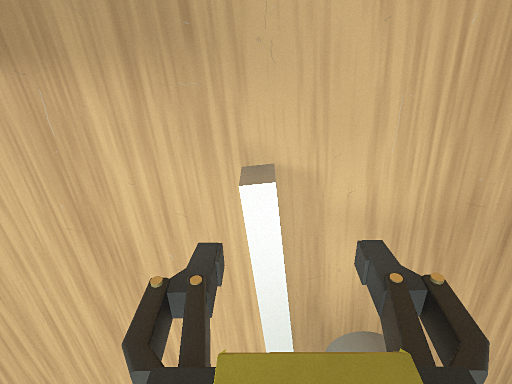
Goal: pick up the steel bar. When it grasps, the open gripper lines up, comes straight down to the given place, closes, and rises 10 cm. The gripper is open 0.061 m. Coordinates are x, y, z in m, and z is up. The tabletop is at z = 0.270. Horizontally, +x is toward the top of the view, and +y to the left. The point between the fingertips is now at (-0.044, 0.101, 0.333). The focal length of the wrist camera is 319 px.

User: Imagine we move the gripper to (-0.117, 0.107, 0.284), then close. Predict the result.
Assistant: It's held firmly, and lifts cleanly.

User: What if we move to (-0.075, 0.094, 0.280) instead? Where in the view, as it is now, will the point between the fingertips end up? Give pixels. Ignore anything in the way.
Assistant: (292, 239)

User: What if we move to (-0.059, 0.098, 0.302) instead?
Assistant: (288, 240)
